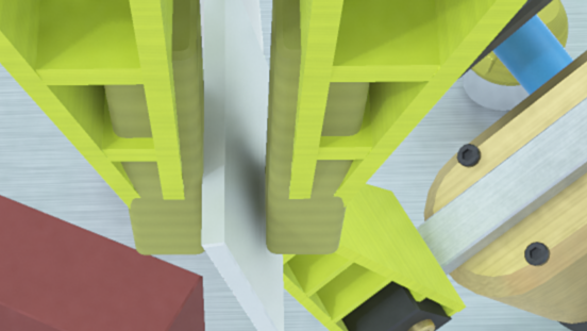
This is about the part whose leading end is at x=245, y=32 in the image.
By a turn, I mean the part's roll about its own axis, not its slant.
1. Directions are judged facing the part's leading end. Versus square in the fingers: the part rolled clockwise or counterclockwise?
Clockwise
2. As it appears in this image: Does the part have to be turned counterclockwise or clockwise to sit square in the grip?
Clockwise
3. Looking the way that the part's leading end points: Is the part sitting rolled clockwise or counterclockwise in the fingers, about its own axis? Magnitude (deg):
15 degrees counterclockwise
